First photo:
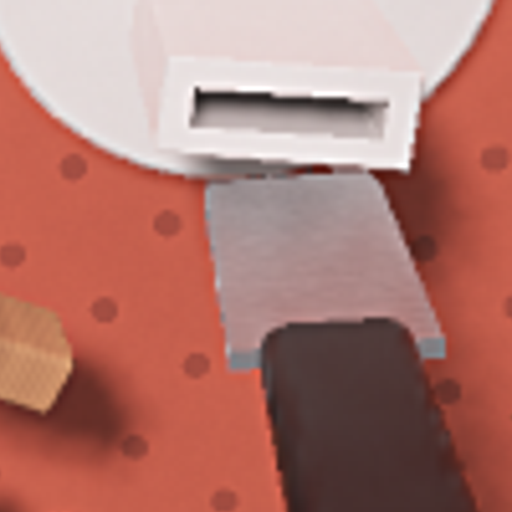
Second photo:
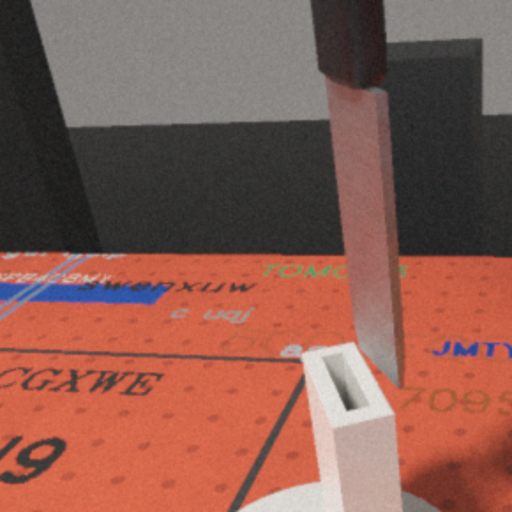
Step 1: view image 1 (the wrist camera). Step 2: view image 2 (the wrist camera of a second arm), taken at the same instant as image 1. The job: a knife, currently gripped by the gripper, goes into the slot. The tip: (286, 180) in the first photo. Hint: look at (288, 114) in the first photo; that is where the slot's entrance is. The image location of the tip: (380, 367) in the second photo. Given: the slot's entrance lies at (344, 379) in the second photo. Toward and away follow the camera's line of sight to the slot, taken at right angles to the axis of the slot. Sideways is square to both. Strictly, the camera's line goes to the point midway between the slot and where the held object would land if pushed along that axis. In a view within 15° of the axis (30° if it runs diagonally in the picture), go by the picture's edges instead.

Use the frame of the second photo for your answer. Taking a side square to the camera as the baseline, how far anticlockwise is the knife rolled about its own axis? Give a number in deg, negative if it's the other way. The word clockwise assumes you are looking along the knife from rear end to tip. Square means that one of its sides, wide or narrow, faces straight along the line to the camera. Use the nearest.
+24
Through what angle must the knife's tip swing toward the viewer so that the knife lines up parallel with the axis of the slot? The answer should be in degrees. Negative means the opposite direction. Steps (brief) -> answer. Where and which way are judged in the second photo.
Tip at (380, 367)
50 mm back along its center line: (358, 133)
If it were straight, that would be at (359, 130)
The difference has a component of 3.0 px toward the viewer
At about 1.26 px/mm, that's 3.0 / 1.26 = 2.4 mm
Its rear end leans asin(2.4 / 50) = 3° that way, so its tip points away from the viewer
So: +3
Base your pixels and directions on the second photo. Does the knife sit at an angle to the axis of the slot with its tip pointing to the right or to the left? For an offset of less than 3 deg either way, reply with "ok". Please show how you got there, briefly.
Tip at (380, 367)
50 mm back along its center line: (358, 133)
If it were straight, that would be at (359, 130)
The difference has a component of 1.6 px to the left
At about 5.62 px/mm, that's 1.6 / 5.62 = 0.3 mm
Its rear end leans asin(0.3 / 50) = 0° that way
So: ok
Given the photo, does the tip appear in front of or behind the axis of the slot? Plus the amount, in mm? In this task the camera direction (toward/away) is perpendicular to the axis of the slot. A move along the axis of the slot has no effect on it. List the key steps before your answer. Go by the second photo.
The second photo: tip at (380, 367), slot at (344, 379)
The first photo: tip at (286, 180), slot at (288, 114)
Let g be the gap along the axis, d the offset away from the second photo's camera, and s the offset to the right in the second photo
s ≈ 8.0 mm
In the second photo it looks 1.7 mm out along the axis: 0.85 g + 0.53 d - 0.02 s = 1.7
In the first photo it looks -3.4 mm across the axis (right is positive): 0.74 d - 0.67 s = -3.4
Solving: g = 0.5 mm, d = 2.6 mm
So: behind, 2.6 mm
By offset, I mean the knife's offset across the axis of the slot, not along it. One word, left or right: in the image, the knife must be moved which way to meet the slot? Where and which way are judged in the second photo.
left
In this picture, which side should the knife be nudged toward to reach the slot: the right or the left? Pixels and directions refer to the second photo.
It should be nudged toward the left.
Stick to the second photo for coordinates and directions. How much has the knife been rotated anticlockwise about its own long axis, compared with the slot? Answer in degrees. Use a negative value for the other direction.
+10
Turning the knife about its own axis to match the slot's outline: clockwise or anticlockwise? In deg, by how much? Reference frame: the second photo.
clockwise, 10 deg
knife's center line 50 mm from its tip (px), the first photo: (326, 323)
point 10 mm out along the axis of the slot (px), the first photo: (298, 137)
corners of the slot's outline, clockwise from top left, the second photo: (321, 356), (342, 352), (370, 406), (346, 411)
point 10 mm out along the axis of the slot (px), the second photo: (339, 338)
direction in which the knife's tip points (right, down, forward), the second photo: [0.07, 0.85, 0.52]
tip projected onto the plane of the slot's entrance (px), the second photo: (380, 369)
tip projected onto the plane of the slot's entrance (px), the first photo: (285, 179)
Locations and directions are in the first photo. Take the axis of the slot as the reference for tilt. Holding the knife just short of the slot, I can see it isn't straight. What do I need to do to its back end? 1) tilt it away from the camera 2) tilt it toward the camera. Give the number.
1
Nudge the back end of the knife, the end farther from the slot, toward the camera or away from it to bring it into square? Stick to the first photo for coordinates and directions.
Away from it
